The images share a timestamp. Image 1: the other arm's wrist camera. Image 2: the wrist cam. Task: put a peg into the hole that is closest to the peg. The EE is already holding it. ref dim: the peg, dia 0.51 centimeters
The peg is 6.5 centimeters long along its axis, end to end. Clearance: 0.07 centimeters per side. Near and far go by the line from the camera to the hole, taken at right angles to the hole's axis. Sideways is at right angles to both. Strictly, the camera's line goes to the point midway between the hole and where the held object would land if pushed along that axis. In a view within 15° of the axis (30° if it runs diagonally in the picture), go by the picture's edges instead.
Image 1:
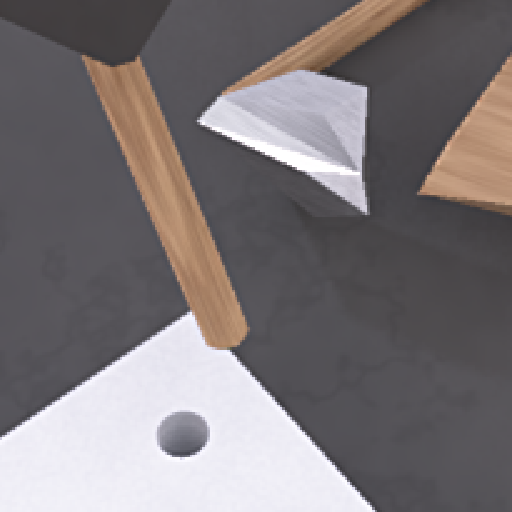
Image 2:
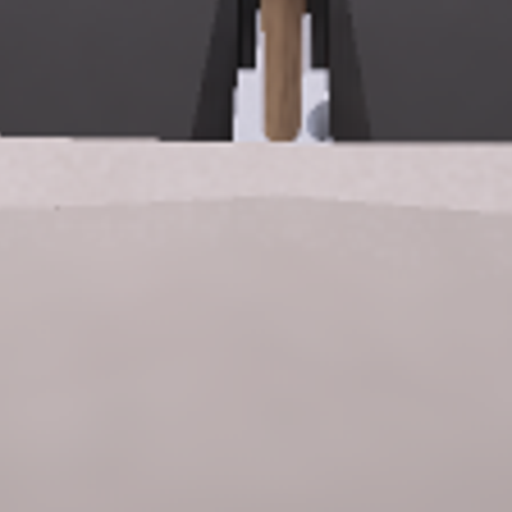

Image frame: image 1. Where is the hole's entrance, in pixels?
(182, 434)

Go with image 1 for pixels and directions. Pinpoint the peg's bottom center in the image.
(228, 338)

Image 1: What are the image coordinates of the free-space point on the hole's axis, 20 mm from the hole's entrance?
(157, 345)

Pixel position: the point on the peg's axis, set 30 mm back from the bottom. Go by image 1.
(131, 106)

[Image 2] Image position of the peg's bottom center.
(281, 130)

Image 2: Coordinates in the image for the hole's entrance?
(326, 120)

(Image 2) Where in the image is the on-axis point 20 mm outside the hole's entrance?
(269, 62)

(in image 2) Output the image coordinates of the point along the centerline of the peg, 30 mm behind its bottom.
(283, 14)

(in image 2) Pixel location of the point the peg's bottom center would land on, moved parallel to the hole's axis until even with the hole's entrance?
(324, 171)

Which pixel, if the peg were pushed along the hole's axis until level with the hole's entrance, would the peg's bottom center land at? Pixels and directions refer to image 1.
(242, 406)

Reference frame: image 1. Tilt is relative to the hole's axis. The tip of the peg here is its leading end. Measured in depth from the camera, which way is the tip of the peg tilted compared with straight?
Toward the camera

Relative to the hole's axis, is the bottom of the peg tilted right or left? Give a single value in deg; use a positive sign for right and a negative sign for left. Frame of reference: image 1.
8

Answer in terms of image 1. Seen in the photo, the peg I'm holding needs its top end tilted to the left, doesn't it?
No

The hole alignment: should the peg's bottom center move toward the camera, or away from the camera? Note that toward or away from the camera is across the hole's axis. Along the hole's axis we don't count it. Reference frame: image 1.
Toward

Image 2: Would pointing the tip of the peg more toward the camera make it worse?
No

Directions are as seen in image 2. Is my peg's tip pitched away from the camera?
Yes.
